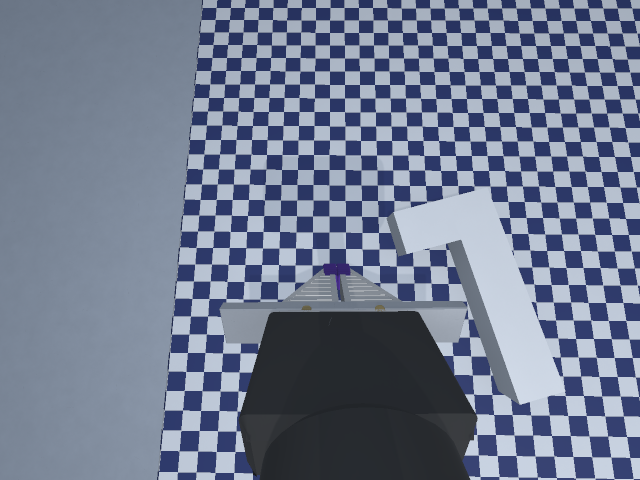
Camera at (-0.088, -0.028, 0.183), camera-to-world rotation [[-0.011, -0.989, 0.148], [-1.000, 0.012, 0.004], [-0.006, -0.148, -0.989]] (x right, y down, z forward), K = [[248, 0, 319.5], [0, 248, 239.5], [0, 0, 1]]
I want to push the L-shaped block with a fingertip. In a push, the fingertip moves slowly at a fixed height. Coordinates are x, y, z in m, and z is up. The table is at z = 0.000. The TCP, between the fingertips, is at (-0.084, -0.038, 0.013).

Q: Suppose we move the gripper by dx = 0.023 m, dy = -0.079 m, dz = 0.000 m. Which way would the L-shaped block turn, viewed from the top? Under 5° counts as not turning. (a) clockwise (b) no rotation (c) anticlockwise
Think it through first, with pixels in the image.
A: The push goes from (336, 270) to (449, 235).
In the image, it goes mostly right.
The center of mass is at (476, 274).
The push's line passes above the center of mass.
Pushing right, above the center of mass, turns it clockwise.
Answer: a
